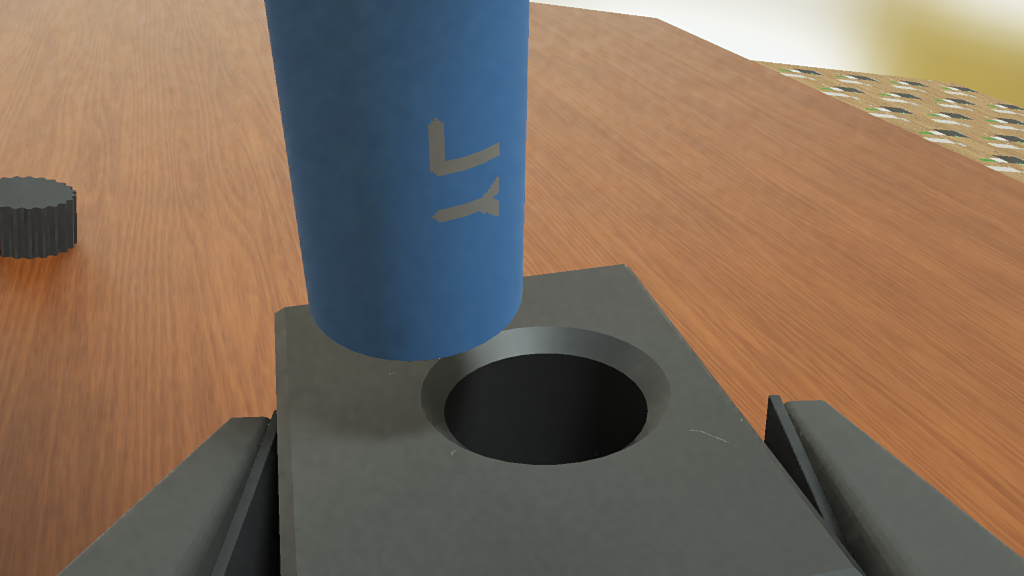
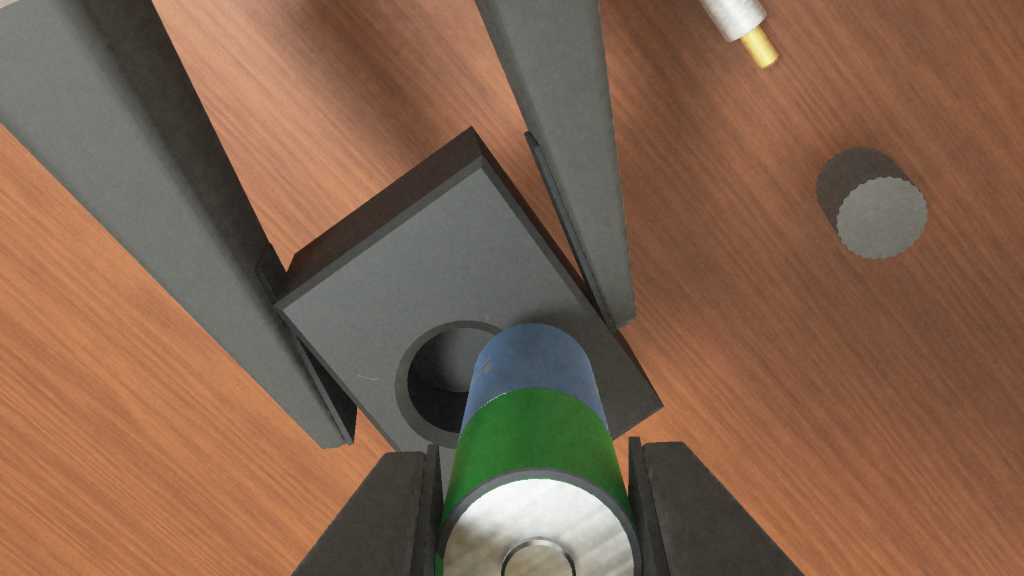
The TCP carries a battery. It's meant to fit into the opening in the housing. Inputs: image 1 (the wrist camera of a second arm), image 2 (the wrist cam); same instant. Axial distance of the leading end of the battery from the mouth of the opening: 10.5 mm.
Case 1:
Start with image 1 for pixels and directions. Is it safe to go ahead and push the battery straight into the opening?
Not yet. Swing the battery's back end 11 deg away from the camera, pivoting on its tip. Move the battery 11.0 mm right. Then push it straight in.
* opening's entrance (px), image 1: [545, 387]
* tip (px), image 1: [416, 293]
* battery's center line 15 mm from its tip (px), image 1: [407, 139]
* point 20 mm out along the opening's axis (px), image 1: [542, 183]
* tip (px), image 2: [532, 381]
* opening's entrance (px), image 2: [465, 386]
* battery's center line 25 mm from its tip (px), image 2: [534, 431]
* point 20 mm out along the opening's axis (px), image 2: [471, 441]
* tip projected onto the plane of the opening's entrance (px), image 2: [525, 356]
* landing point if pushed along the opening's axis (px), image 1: [424, 395]
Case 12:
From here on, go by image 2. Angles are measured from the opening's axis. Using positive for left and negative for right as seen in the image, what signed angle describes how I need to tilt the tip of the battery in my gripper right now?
4°
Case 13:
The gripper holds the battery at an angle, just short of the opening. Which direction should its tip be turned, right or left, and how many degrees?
Left, 4 degrees
